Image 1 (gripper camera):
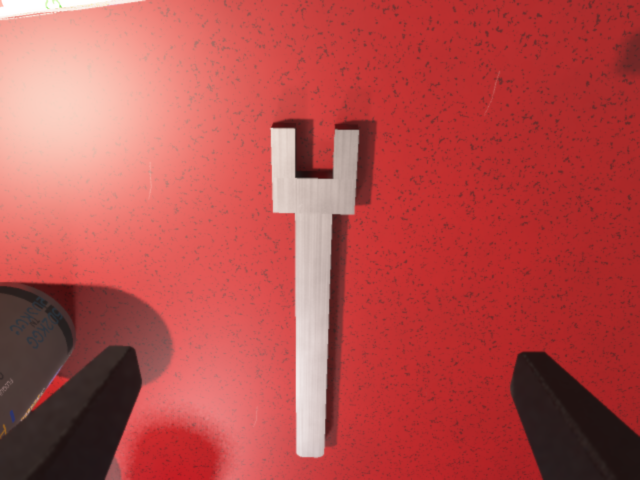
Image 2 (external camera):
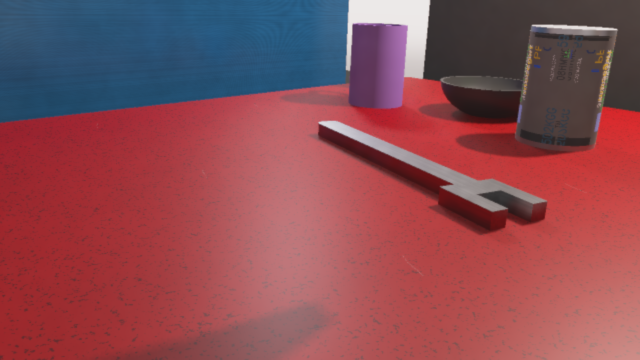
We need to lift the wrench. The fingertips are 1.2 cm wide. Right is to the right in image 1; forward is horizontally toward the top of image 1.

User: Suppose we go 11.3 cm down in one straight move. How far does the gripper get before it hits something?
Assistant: All the way
